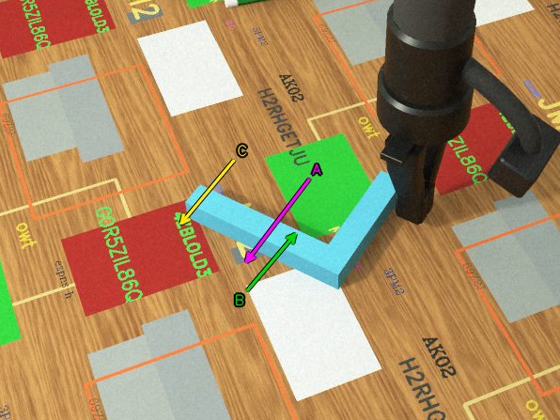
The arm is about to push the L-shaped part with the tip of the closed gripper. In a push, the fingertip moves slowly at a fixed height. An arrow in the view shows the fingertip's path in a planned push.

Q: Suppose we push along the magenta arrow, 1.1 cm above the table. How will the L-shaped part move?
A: It slides, and turns counterclockwise by about 20° (seen from above).
